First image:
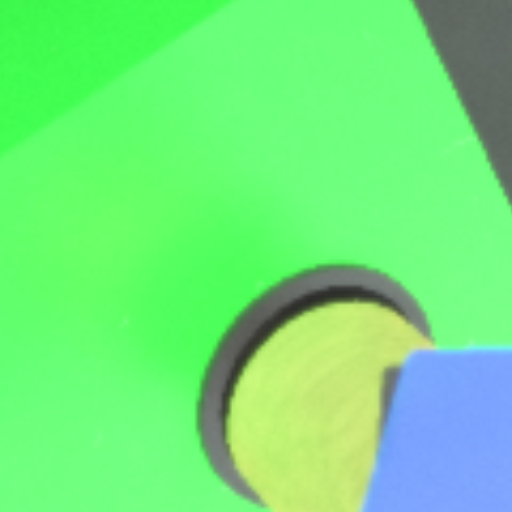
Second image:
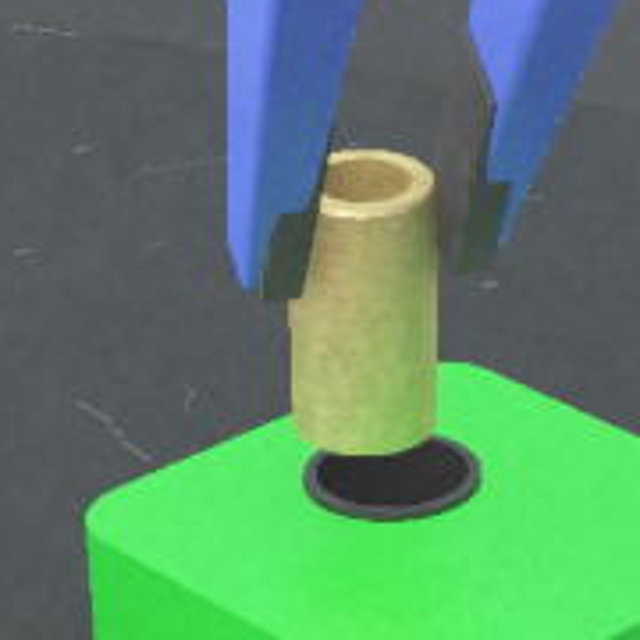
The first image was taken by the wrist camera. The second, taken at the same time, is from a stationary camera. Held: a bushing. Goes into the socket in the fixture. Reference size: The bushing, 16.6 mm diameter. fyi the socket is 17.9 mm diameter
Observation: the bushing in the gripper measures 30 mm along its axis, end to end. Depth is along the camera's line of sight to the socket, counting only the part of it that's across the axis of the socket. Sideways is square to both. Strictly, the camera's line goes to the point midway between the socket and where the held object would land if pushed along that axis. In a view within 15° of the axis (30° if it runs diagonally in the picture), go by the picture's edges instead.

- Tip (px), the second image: (365, 419)
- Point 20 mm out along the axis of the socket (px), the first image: (449, 498)
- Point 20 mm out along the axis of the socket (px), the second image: (386, 315)
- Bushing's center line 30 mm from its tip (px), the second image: (362, 182)
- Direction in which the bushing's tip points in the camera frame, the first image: [-0.55, -0.25, 0.80]
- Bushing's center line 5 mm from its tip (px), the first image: (360, 433)
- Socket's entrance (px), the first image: (323, 390)
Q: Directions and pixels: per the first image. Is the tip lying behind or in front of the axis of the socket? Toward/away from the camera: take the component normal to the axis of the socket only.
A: In front
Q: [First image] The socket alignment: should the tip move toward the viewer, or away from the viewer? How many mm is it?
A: Away, 5.7 mm
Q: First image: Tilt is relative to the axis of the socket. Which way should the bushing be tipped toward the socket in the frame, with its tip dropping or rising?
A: dropping
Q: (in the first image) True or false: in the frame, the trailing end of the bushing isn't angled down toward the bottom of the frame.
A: False
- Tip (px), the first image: (331, 404)
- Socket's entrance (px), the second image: (392, 470)
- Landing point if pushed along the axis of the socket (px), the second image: (368, 491)
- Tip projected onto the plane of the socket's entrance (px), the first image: (276, 356)
